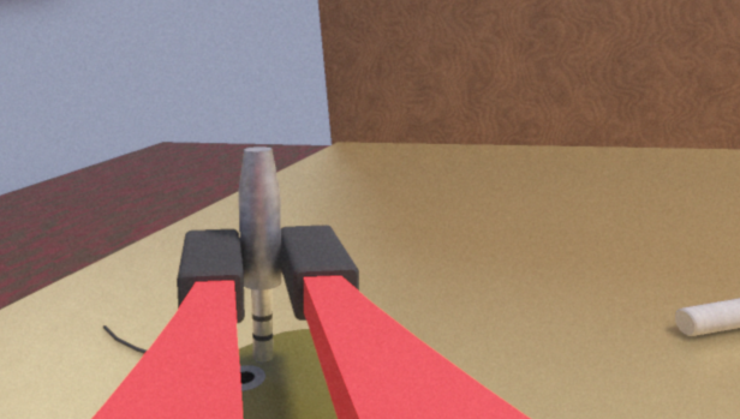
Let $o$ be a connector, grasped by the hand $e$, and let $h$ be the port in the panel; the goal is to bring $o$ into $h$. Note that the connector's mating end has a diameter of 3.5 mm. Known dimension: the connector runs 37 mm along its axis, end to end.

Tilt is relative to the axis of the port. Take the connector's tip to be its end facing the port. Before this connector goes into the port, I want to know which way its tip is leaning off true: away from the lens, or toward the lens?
Toward the lens
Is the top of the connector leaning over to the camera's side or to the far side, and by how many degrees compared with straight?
To the far side, 2 degrees.
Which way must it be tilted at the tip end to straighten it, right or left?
right
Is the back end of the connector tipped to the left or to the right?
right
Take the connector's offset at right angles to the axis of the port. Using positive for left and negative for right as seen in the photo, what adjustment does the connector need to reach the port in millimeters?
+4 mm
